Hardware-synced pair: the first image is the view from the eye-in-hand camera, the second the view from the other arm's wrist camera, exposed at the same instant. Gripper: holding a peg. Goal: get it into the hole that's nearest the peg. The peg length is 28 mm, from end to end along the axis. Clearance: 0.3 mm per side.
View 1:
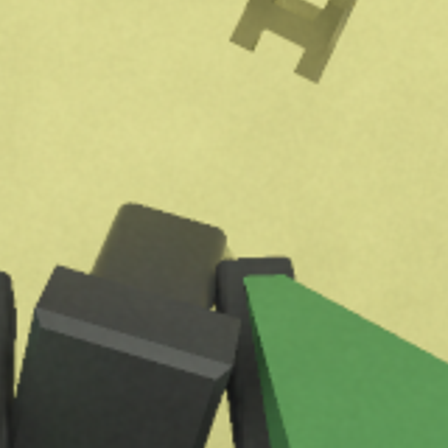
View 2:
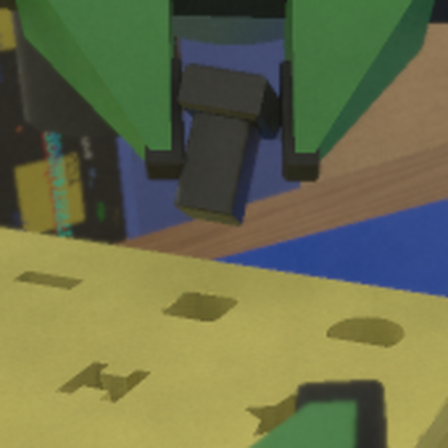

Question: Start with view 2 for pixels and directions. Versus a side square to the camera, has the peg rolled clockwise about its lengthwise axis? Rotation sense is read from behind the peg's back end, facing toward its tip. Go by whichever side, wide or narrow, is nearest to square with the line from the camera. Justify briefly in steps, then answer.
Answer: Across its tip, its midline runs from [182, 212] to [234, 221]
Square to the camera, that would run from [180, 210] to [235, 222]
So it's rolled about 18° clockwise
Answer: Yes
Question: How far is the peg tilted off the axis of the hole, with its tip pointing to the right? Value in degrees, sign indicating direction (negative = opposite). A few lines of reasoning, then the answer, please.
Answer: Tip at [208, 216]
20 mm back along its center line: [229, 119]
If it were straight, that would be at [201, 117]
The difference has a component of 28.8 px to the right
At about 5.23 px/mm, that's 28.8 / 5.23 = 5.5 mm
Its back end leans asin(5.5 / 20) = 16° that way, so its tip points to the left
Answer: -16
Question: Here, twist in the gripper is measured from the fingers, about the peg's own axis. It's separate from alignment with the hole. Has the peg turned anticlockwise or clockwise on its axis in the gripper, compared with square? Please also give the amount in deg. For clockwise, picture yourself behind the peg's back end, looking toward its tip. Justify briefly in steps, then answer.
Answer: Across its tip, its midline runs from [182, 212] to [234, 221]
Square in the fingers, that would run from [180, 210] to [235, 222]
So it's rolled about 15° clockwise
Answer: 15 degrees clockwise
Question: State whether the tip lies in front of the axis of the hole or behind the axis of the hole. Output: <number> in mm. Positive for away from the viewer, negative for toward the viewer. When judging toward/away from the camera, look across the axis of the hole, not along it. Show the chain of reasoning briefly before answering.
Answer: Tip at [208, 216], hole at [201, 305]
Gap along the axis ≈ 19.9 mm
Pushed straight in, it lands at [214, 308]
Its miss has a component of 3.7 px toward the viewer
Scale that way ≈ 2.01 px/mm
Offset = 3.7 / 2.01 = 1.8 mm
Answer: -1.8
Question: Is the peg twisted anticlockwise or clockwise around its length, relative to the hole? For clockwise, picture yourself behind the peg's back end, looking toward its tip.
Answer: Anticlockwise
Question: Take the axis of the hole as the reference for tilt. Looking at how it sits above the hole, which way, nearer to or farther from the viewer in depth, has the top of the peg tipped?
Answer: Away from the viewer
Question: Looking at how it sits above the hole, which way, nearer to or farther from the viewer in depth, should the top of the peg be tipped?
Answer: Toward the viewer
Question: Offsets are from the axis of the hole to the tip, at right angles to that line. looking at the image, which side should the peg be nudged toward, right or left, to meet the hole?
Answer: left
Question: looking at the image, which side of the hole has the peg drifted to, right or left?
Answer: right
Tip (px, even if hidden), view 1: [162, 260]
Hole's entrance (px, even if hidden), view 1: [171, 277]
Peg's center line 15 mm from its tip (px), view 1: [136, 337]
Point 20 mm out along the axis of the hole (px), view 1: [190, 276]
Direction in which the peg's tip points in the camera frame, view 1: [0.17, -0.46, 0.87]
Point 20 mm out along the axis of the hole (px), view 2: [193, 213]
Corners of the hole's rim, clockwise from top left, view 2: [158, 312], [189, 289], [242, 298], [213, 322]
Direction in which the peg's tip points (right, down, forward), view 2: [-0.19, 0.98, -0.09]
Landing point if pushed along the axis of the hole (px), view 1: [147, 264]
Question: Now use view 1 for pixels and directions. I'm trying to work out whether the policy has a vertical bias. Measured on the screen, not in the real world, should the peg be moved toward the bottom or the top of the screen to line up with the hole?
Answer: Bottom
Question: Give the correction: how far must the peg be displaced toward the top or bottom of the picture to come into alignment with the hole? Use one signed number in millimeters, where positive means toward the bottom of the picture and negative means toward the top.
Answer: +1.6 mm
